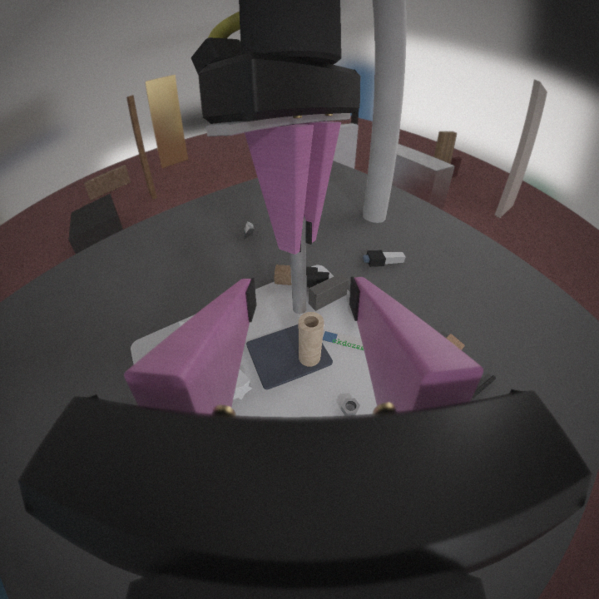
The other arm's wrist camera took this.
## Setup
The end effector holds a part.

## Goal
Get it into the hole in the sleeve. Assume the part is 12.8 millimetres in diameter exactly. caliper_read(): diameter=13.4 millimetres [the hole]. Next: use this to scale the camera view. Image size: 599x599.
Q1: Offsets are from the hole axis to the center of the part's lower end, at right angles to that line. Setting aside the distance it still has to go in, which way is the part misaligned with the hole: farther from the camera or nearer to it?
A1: Farther

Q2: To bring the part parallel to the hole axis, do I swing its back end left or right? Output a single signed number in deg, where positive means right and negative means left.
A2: +2

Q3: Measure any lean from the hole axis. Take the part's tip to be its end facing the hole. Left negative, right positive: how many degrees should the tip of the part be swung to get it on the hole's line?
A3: -2°

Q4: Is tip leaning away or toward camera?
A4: toward

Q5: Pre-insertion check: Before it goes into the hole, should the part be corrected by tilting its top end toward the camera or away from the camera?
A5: Its top end should be tilted 6° toward the camera.
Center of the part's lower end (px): (299, 309)
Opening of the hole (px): (311, 321)
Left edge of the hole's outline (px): (304, 321)
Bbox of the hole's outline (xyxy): [304, 316, 318, 327]
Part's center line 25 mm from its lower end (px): (299, 288)
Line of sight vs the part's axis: 48°
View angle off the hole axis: 39°
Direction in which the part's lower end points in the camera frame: [0.03, 0.76, 0.64]
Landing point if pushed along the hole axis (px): (299, 314)
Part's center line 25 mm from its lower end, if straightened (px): (299, 290)
